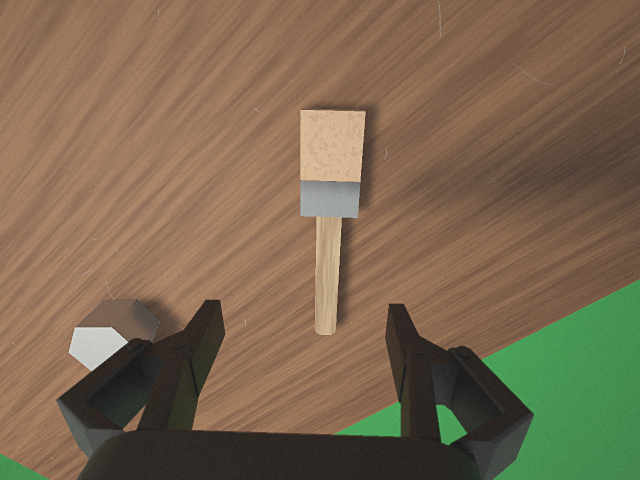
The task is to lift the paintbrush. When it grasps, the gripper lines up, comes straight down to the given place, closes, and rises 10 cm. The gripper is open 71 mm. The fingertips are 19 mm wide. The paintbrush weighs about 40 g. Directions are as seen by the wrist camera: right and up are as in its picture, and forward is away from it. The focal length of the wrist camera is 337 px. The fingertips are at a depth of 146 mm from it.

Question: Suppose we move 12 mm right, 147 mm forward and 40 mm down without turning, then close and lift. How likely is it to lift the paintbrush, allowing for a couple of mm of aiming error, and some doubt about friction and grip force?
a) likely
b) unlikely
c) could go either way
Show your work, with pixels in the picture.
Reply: Open fingertips: (285, 324) and (367, 326)
Their height above the table: 5 mm
Way in: clear.
The fingers overlap it by 7 mm from their tips.
Width at the pads: 17 mm
Once gripped, the pads press on it head-on.
Weight: about 40 g
Center of mass: (329, 217), 100 mm horizontally from the middle of where it's gripped
The pads can hold that.
Answer: a
